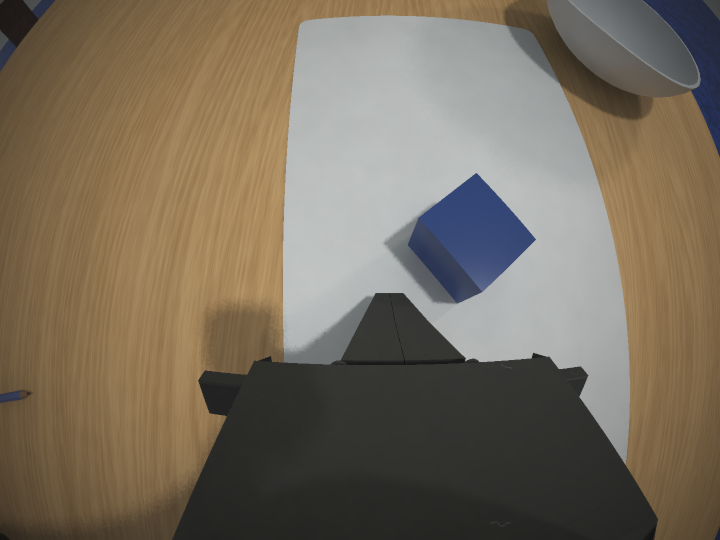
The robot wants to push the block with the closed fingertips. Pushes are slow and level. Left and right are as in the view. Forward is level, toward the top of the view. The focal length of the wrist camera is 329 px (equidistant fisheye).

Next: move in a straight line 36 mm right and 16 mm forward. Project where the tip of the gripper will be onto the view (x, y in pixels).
(462, 266)

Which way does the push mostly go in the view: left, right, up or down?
right

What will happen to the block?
It slides, and turns counterclockwise by about 25° (seen from above).
